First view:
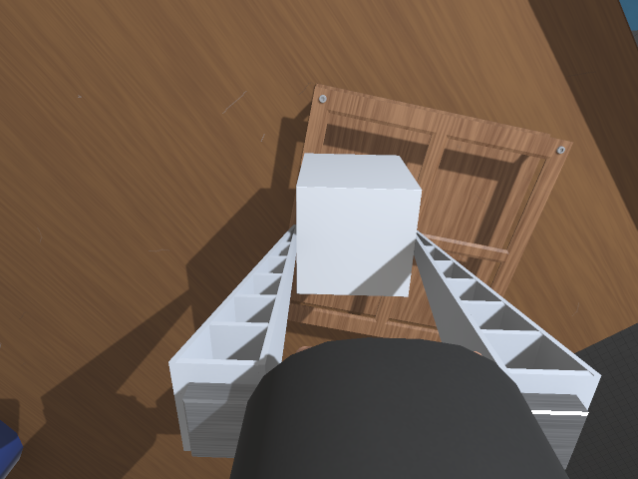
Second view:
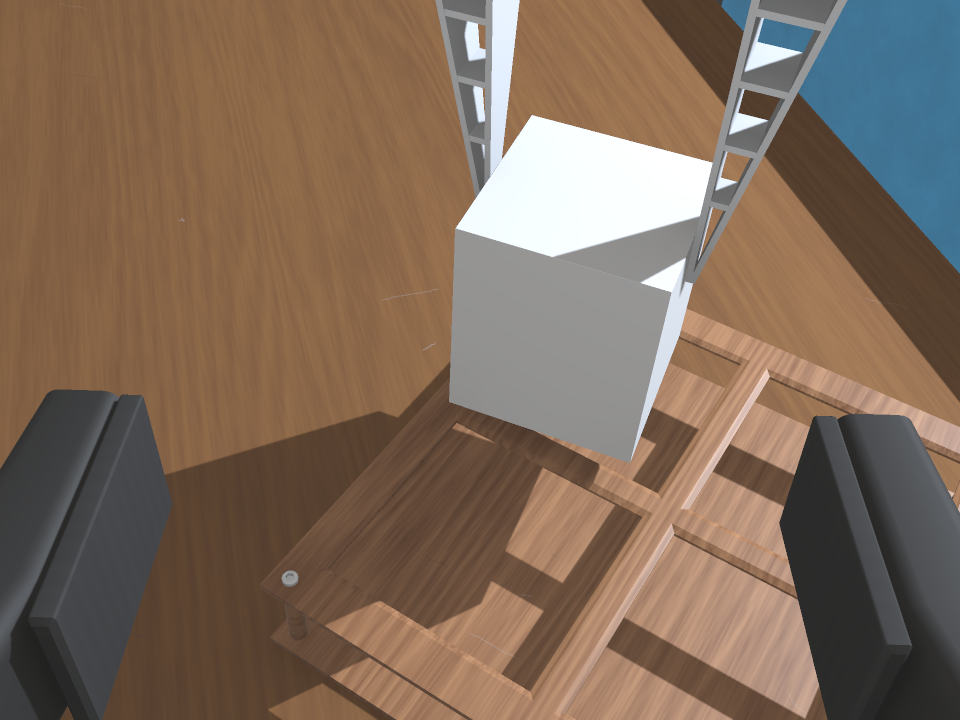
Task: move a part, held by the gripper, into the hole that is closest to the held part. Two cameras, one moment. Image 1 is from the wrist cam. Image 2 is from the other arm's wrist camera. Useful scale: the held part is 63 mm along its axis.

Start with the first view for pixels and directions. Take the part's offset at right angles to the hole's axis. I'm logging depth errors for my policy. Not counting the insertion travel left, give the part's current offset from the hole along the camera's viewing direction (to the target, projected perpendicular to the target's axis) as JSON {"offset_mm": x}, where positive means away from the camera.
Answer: {"offset_mm": 8}

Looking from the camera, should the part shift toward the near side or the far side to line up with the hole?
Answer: Near side

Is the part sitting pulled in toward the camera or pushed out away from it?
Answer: Pushed out away from the camera, 8 mm.

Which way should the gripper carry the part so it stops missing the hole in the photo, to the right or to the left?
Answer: It should carry it to the right.

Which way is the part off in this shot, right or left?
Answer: It's off to the left.

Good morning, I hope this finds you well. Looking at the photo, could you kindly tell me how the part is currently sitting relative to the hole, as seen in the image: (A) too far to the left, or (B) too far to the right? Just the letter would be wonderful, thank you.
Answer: A

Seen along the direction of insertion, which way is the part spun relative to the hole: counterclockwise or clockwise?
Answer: It's spun counterclockwise.

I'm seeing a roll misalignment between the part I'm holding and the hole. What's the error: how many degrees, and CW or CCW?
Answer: 10.3° CCW
